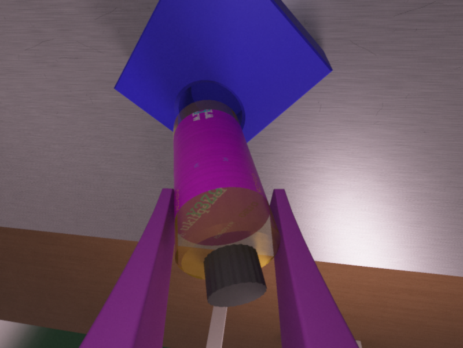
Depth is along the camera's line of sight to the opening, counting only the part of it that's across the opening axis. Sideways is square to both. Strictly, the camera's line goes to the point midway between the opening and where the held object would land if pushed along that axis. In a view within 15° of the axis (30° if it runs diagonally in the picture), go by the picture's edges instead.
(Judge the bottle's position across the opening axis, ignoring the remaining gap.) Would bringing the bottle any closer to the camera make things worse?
No

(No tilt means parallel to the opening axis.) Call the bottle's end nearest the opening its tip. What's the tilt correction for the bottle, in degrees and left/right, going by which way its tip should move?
17.4° right

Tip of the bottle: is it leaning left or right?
Left.

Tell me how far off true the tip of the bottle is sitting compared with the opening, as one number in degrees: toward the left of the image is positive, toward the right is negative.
17.4°
